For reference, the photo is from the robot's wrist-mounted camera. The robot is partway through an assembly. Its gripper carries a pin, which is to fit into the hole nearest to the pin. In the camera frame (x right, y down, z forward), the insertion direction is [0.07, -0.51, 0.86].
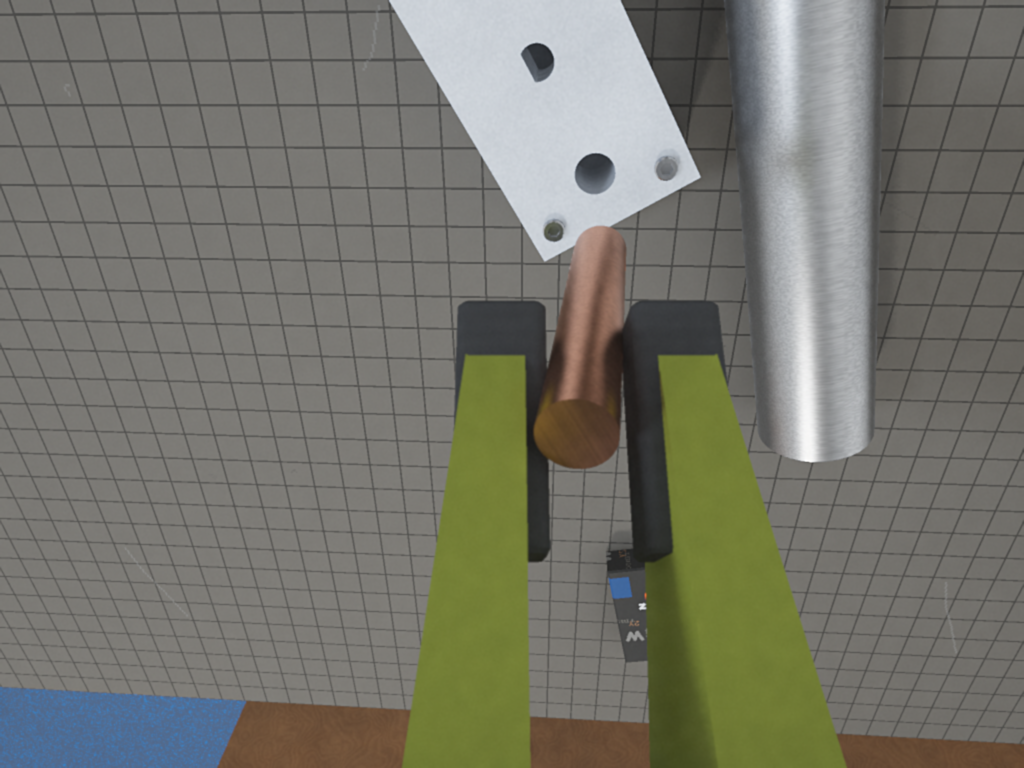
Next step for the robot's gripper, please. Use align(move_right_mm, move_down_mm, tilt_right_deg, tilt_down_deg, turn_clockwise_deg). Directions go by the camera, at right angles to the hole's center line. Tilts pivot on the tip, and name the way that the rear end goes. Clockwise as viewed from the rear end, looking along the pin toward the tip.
align(0.6, -2.5, 5, -1, 0)
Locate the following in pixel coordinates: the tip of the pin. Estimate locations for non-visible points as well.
[600, 250]
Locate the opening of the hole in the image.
[595, 173]
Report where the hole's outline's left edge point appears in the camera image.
[574, 173]
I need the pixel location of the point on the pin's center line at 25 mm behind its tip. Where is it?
[591, 316]
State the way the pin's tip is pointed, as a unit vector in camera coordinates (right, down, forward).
[0.15, -0.51, 0.84]
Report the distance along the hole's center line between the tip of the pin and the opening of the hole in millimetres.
Can't tell exactly from nearly end-on: about 27 to 44 mm. A look from the side would settle it.
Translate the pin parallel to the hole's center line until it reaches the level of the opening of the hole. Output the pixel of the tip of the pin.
[591, 185]
